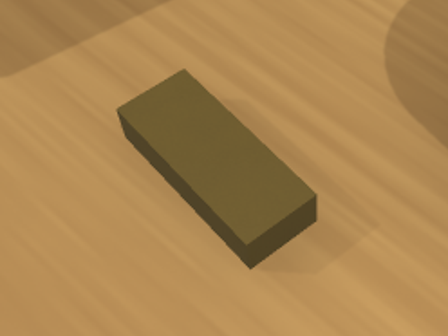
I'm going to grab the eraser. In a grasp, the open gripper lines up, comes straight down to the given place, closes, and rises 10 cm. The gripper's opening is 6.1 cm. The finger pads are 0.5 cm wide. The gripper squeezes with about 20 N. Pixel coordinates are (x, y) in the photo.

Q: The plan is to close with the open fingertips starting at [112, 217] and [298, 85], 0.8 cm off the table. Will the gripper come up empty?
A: No.
